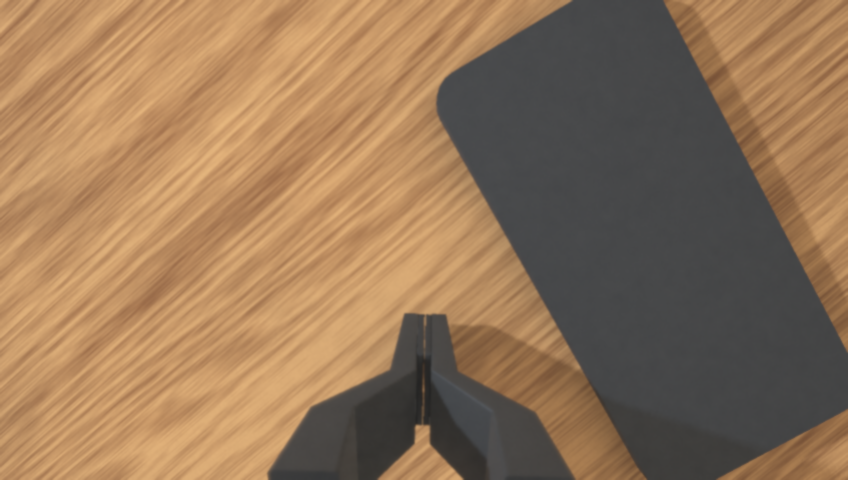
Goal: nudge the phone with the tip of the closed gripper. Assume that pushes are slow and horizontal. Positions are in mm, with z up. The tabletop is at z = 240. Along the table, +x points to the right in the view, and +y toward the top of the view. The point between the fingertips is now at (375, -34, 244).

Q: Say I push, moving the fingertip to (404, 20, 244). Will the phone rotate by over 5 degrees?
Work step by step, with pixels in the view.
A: The push goes from (424, 347) to (527, 164).
In the view, it goes mostly up.
The center of mass is at (646, 244).
The push's line passes left of the center of mass.
Pushing up, left of the center of mass, turns it clockwise.
Answer: Yes

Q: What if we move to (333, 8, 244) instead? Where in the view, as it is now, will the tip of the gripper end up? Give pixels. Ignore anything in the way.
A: (279, 206)

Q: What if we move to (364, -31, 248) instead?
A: (388, 342)
